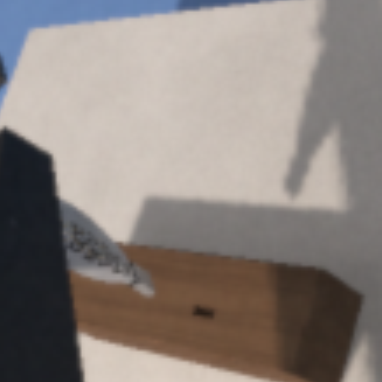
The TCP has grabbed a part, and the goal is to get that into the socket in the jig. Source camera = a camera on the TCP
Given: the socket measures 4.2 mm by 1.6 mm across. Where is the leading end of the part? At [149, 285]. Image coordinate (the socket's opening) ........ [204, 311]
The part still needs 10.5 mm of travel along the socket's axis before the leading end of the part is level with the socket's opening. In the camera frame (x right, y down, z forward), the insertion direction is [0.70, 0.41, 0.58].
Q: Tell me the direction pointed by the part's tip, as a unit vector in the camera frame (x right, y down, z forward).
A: [0.69, 0.46, 0.56]
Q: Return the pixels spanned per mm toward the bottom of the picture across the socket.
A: 6.4
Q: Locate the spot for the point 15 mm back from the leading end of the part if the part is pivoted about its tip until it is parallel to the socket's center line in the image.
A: [84, 250]
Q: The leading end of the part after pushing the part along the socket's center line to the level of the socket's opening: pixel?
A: [190, 307]
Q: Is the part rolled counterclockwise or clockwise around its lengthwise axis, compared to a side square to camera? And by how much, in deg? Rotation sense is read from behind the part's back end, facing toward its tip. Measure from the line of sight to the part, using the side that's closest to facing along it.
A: Can't tell exactly from this view: somewhere between 66 deg clockwise and 25 deg clockwise. A closer look or another angle would help.
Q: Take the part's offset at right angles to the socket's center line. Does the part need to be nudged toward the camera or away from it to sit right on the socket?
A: Toward it
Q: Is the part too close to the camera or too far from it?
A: Too far
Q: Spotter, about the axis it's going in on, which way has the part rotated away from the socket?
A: Clockwise
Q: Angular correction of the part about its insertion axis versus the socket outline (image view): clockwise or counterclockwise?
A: counterclockwise
